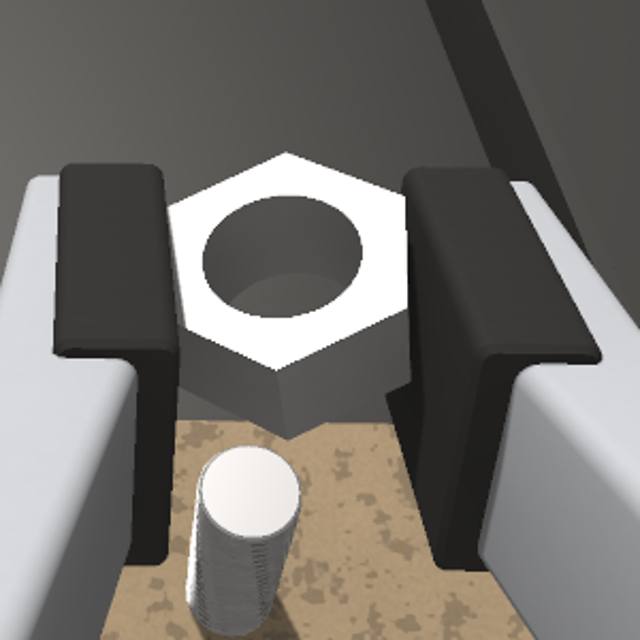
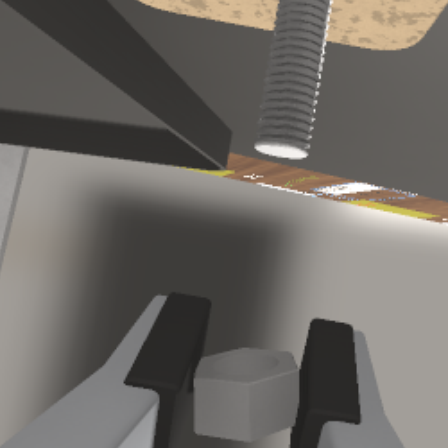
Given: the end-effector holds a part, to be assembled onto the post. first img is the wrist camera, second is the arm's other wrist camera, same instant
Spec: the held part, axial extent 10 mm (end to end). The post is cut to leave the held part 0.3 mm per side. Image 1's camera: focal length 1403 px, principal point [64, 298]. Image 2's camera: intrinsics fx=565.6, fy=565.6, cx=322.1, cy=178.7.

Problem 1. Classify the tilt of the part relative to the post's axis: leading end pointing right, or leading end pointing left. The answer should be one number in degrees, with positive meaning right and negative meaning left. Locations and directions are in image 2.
-10
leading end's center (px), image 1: [292, 331]
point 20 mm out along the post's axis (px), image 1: [266, 414]
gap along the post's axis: 43 mm

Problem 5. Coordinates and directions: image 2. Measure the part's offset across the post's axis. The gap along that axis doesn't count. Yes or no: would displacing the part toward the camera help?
No

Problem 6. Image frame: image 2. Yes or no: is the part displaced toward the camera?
Yes
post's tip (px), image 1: [250, 490]
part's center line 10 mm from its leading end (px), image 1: [281, 256]
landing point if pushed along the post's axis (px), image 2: [280, 149]
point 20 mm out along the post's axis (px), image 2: [265, 246]
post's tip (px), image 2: [280, 152]

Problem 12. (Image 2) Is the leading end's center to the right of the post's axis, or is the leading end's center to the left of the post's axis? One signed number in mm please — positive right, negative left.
0

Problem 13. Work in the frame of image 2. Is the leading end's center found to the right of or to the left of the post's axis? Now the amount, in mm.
0 mm
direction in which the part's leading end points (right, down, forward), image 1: [0.21, 0.61, 0.76]
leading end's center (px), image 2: [245, 363]
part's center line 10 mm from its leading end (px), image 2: [247, 415]

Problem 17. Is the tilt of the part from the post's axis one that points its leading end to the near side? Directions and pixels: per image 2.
yes

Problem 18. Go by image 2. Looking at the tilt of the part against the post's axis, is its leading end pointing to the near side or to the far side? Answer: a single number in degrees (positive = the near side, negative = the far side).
8
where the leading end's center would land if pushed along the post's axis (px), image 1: [252, 515]

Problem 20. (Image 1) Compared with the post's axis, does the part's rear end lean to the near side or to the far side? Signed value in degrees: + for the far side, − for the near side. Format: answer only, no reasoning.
6

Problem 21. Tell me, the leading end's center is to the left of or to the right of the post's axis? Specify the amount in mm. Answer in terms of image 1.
right, 1 mm

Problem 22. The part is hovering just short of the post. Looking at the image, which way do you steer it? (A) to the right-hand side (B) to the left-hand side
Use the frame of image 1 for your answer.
B
